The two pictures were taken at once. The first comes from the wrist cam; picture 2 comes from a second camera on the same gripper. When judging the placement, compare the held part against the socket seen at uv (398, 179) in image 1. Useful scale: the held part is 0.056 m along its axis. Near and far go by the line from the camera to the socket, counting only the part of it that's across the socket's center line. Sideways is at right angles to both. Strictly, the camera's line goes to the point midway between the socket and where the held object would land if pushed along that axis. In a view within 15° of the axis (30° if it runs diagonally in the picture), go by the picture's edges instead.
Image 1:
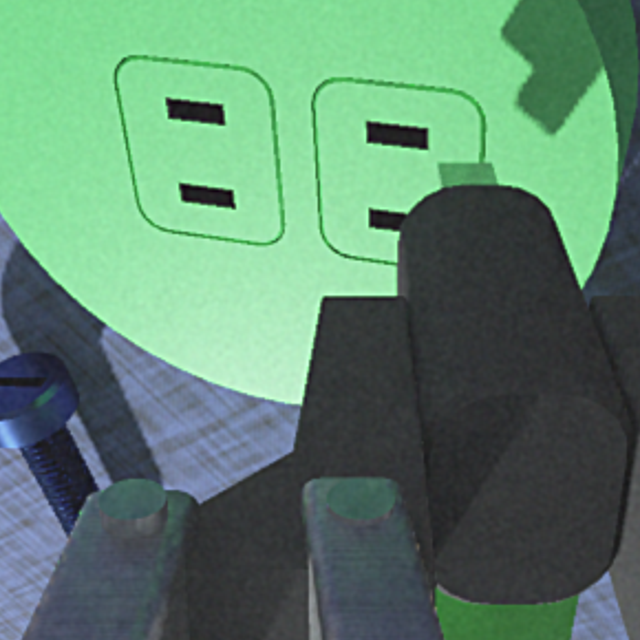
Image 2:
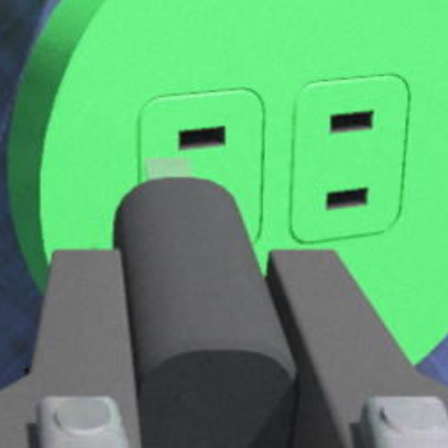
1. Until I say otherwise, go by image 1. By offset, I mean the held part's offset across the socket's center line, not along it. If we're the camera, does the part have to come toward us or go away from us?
away from us

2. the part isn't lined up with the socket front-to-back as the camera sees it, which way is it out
forward, toward the camera

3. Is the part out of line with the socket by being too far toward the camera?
Yes

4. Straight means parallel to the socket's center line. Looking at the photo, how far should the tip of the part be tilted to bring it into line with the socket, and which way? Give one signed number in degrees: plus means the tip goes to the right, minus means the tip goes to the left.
13°

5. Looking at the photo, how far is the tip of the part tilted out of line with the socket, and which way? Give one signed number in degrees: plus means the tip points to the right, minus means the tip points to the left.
-13°

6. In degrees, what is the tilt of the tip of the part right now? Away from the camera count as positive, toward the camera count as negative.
+16°

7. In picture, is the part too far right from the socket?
Yes
